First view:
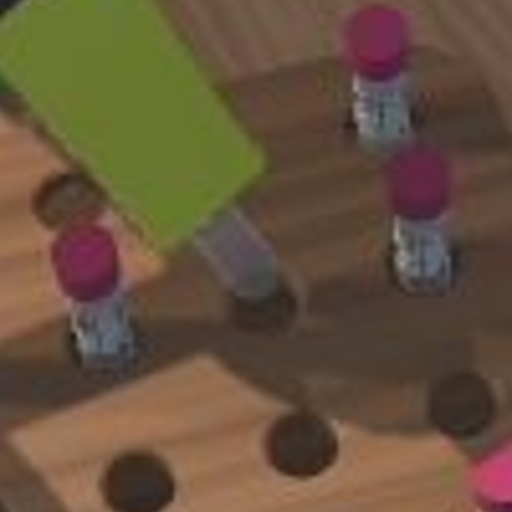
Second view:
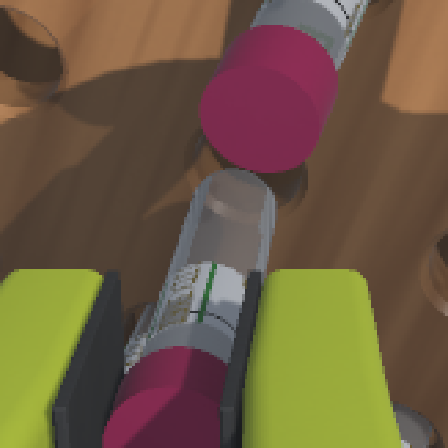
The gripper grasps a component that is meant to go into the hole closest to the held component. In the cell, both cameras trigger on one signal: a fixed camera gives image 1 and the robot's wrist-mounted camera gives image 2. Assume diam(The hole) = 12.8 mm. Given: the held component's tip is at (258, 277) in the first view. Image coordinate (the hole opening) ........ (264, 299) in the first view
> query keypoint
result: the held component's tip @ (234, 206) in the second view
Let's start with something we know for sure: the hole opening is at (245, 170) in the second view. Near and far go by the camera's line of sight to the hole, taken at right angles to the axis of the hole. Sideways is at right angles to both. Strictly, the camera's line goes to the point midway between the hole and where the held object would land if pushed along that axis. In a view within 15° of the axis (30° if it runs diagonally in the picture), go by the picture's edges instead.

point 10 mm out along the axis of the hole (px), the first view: (260, 273)
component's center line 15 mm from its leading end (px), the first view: (227, 239)
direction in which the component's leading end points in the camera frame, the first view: [0.31, 0.45, 0.84]
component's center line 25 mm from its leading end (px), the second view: (212, 291)
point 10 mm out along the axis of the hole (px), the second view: (222, 218)
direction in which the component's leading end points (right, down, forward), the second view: [0.00, -0.35, 0.94]
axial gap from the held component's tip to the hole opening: 7.8 mm
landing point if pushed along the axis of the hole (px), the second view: (252, 169)
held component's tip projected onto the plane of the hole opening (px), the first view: (261, 297)
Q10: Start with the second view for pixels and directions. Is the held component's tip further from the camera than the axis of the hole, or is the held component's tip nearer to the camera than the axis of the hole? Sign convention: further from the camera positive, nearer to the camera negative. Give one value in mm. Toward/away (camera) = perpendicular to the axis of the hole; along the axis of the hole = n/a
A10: -0.6
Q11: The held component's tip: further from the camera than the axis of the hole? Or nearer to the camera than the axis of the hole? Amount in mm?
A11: 0.6 mm nearer
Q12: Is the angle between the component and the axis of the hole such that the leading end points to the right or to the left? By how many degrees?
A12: 4° left
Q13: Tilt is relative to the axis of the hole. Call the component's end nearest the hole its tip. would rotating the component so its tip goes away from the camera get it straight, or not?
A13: no
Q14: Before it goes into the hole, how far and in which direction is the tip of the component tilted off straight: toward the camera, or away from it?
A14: 17° away from the camera
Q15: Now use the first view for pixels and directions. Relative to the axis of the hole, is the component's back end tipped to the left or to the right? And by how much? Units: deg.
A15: 17° left
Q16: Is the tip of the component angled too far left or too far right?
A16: Too far right
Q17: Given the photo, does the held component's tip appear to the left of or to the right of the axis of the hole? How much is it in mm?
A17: 0.6 mm left
